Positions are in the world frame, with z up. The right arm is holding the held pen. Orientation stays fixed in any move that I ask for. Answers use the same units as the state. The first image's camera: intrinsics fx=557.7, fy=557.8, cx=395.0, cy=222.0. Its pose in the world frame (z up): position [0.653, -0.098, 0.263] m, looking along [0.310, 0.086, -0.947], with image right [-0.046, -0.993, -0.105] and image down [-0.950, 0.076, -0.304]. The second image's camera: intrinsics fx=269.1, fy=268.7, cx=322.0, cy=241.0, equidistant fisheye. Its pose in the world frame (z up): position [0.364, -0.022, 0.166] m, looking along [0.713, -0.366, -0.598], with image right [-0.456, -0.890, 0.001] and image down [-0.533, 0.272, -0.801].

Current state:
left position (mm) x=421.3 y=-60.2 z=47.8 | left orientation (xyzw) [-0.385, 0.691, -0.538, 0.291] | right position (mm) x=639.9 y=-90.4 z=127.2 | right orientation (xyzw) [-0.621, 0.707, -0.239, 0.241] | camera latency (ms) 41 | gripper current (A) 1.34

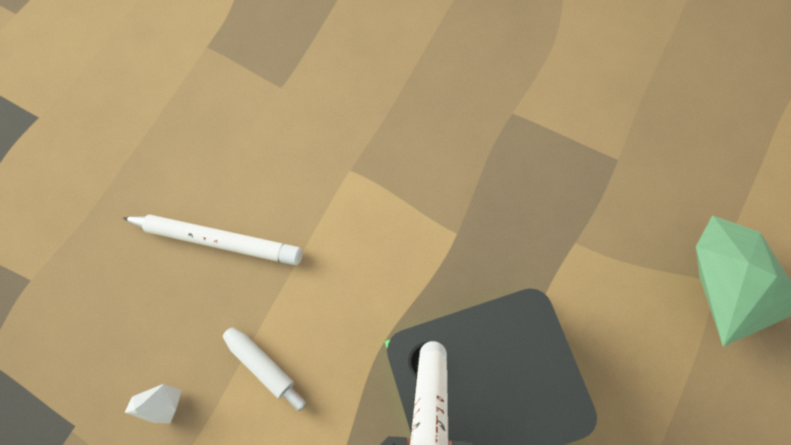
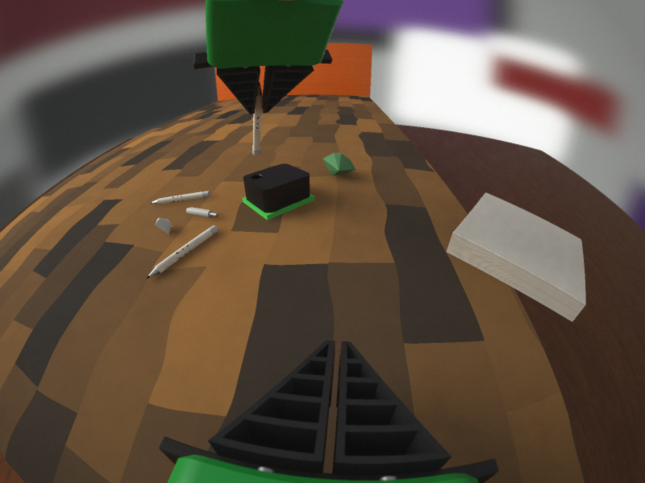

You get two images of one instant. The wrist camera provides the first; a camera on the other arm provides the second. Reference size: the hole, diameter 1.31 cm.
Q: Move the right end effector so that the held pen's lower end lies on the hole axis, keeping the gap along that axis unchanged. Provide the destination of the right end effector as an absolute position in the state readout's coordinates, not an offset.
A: x=639.2 y=-86.9 z=127.2

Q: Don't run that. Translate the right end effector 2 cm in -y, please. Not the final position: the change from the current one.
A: x=0.0 y=-20.0 z=0.0
